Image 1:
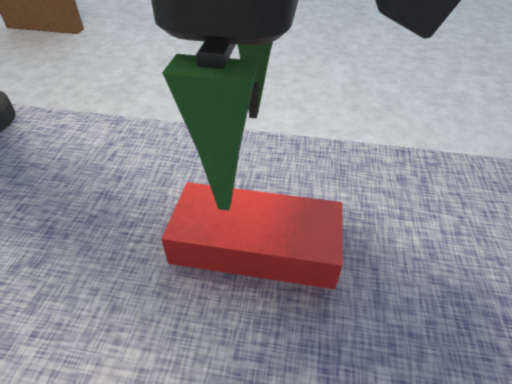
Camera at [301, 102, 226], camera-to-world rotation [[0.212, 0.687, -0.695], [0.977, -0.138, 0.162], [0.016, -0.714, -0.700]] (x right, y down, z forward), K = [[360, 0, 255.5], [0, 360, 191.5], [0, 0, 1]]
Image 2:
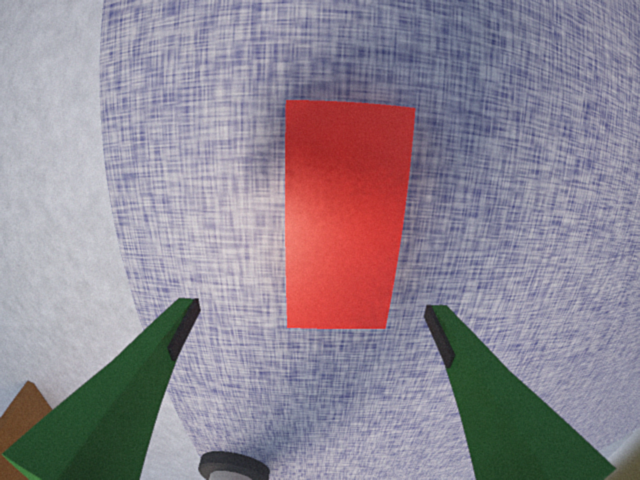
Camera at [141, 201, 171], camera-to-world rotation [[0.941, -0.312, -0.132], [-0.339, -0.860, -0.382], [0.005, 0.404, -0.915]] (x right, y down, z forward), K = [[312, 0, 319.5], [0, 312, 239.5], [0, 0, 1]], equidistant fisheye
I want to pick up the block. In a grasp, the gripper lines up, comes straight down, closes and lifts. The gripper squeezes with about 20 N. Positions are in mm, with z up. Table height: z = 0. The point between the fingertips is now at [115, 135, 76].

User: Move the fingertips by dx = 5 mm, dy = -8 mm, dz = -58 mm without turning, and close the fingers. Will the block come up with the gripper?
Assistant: Yes

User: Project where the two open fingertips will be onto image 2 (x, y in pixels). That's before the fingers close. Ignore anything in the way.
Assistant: [248, 252] and [406, 256]

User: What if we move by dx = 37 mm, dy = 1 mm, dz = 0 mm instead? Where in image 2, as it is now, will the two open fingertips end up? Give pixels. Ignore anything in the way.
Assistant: [284, 275] and [505, 277]

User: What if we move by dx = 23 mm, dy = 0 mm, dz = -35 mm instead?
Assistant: [265, 248] and [447, 252]

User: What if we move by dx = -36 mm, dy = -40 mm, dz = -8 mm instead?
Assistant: [189, 371] and [362, 381]

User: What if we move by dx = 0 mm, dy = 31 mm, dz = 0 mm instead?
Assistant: [160, 235] and [409, 242]
